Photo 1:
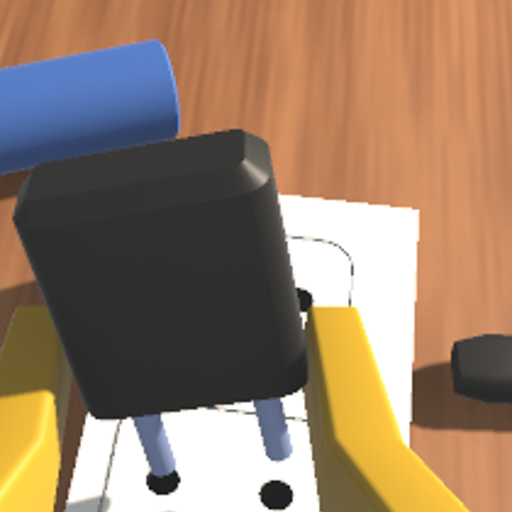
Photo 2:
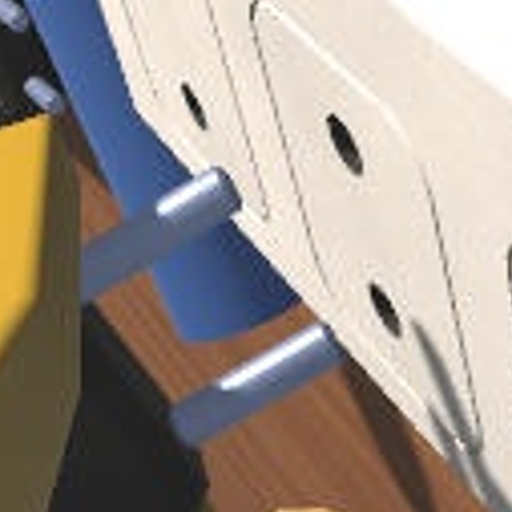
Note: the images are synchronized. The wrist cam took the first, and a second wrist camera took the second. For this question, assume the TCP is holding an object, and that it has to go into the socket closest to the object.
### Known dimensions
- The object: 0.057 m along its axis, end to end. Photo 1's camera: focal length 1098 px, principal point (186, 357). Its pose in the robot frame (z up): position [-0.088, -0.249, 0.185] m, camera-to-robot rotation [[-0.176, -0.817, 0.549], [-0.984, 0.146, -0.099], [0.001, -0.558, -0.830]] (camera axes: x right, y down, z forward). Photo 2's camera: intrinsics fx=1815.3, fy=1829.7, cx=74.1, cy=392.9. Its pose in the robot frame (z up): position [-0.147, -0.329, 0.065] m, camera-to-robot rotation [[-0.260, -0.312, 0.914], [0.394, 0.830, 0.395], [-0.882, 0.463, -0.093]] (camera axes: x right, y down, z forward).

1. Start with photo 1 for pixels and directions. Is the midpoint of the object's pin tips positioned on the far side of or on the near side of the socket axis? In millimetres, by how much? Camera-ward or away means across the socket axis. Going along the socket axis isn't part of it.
far side, 1 mm
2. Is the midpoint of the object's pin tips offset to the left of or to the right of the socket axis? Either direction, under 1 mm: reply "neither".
neither
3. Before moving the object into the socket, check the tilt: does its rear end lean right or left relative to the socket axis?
left
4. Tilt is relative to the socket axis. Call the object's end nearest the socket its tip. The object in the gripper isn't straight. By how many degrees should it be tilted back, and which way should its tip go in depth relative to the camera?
13°, tip away from the camera
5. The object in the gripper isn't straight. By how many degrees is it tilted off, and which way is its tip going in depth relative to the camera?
13°, tip toward the camera
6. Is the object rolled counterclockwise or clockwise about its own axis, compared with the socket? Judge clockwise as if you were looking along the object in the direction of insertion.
counterclockwise
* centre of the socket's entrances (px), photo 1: (219, 487)
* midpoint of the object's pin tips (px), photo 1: (221, 460)
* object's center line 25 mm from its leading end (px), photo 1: (188, 347)
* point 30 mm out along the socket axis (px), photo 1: (224, 391)
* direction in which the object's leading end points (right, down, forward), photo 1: [0.21, 0.73, 0.65]
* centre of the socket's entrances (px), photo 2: (365, 230)
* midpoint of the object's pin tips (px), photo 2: (285, 264)
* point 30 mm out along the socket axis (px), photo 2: (59, 392)
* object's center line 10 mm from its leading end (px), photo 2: (187, 322)
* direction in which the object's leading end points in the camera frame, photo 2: [0.84, -0.49, -0.23]
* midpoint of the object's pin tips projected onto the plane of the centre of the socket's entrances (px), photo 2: (360, 225)
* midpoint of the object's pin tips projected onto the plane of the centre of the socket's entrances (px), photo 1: (220, 482)
